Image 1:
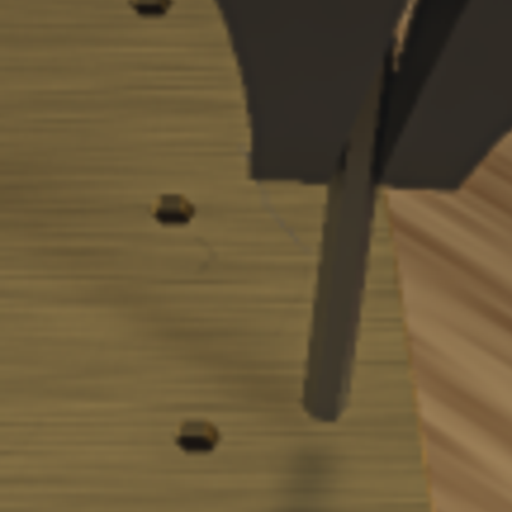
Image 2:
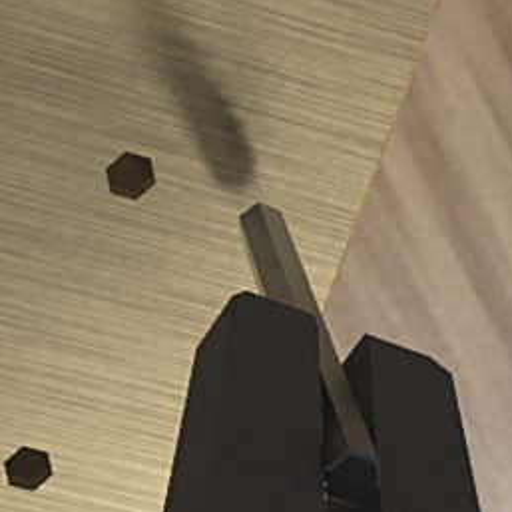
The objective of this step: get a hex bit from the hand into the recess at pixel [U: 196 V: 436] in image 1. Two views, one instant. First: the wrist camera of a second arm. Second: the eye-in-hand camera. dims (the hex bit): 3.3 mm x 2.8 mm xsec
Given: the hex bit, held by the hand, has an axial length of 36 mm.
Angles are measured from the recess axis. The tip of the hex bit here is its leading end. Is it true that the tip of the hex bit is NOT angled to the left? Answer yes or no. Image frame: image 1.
yes
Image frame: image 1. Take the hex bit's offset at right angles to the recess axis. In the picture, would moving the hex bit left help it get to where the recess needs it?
Yes
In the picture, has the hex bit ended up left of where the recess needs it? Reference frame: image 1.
No
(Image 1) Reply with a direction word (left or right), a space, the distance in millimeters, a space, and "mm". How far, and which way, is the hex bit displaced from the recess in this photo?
right 8.6 mm
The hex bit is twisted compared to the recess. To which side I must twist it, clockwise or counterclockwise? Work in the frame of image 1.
Counterclockwise
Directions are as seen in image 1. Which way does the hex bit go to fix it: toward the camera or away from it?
Toward the camera, 1.9 mm.
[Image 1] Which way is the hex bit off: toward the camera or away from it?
Away from the camera, 1.9 mm.
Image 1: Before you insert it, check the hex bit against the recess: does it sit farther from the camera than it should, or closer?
Farther
